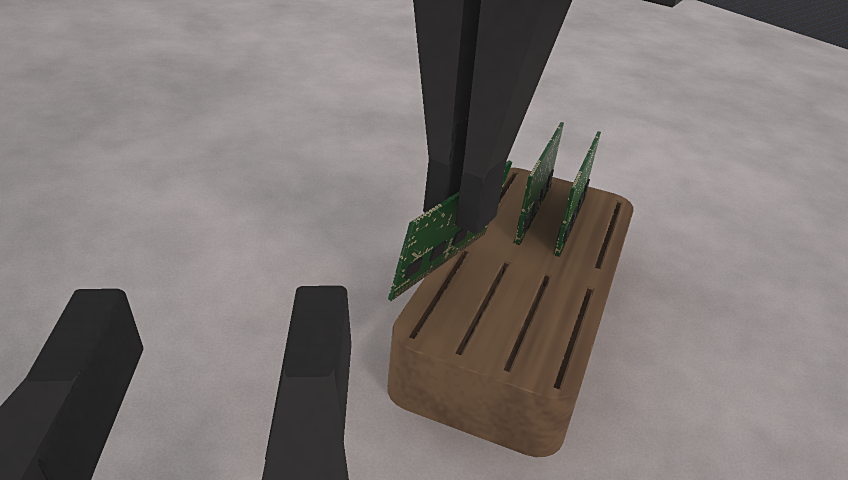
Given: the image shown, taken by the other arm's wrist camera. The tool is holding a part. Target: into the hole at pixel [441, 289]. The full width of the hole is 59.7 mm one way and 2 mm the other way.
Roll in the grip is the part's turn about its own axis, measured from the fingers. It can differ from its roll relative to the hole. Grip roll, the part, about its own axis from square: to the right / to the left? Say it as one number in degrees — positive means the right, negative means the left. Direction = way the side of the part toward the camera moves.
-7
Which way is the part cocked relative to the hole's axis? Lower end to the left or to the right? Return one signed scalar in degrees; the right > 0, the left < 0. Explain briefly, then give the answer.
Lower end at [439, 264]
20 mm back along its center line: [452, 227]
If it were straight, that would be at [445, 222]
The difference has a component of 7.6 px to the right
At about 2.68 px/mm, that's 7.6 / 2.68 = 2.8 mm
Its tail end leans asin(2.8 / 20) = 8° that way, so its lower end points to the left
Final answer: -8
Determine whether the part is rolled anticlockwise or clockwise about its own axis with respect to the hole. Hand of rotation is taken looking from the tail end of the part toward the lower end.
Clockwise
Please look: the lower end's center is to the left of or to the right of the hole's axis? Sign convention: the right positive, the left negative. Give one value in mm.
-2.0
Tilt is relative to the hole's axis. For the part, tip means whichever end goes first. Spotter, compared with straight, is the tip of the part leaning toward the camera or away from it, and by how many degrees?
Away from the camera, 7°
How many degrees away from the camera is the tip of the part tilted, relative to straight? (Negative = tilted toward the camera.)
7°
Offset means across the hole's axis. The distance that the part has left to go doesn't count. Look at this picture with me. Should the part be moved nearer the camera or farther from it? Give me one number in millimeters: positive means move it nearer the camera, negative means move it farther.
+9.1 mm
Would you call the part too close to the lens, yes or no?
No
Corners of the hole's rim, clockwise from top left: [463, 249], [468, 251], [414, 336], [409, 334]
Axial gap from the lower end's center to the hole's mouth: 5.0 mm
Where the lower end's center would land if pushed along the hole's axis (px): [438, 274]
